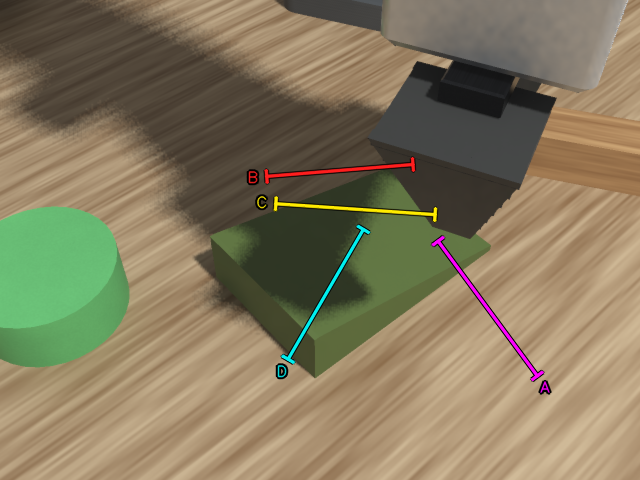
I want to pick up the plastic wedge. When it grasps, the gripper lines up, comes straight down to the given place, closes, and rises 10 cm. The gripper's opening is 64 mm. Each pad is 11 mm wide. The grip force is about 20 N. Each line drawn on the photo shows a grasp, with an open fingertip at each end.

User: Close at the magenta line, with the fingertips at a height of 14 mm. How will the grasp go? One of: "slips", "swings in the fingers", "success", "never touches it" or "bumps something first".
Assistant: never touches it
